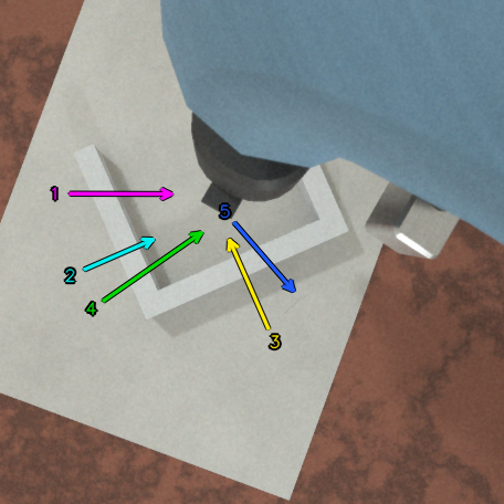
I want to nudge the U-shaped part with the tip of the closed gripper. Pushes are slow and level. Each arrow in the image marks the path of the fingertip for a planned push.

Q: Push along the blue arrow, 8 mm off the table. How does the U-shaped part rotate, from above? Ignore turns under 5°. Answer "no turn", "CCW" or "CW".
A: no turn
